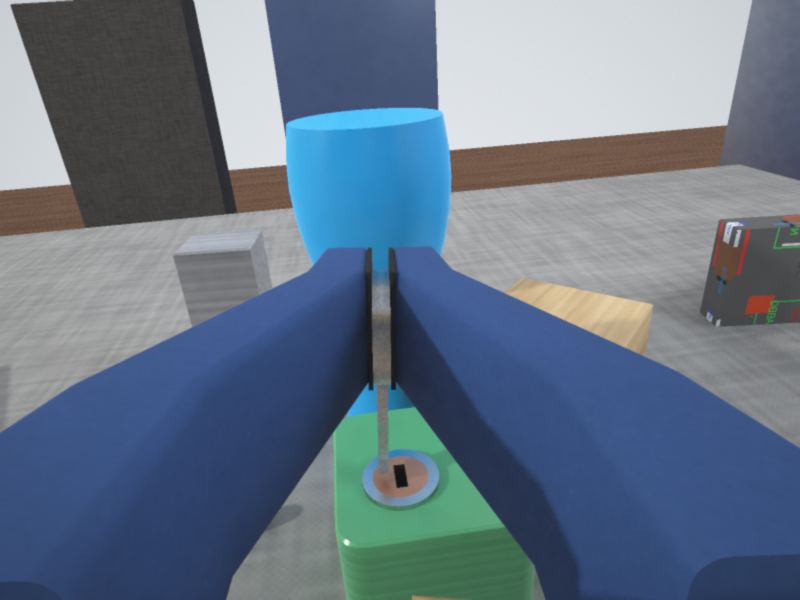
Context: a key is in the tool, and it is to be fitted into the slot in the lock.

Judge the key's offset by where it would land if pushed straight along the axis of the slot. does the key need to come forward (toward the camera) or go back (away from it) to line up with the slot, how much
back, 1.0 mm

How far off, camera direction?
1.0 mm too close to the camera.

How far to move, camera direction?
1.0 mm away from the camera.

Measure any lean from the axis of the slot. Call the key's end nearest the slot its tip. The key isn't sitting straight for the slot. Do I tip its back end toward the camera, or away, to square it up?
Toward

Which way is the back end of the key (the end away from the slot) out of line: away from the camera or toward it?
Away from the camera

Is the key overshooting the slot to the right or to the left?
left

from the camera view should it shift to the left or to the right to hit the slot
to the right

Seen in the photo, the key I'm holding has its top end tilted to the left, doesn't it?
No

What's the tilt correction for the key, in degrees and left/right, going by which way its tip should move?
4° right

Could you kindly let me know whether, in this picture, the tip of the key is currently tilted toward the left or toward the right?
The tip is tilted toward the left.

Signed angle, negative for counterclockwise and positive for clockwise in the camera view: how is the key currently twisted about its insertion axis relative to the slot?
5°
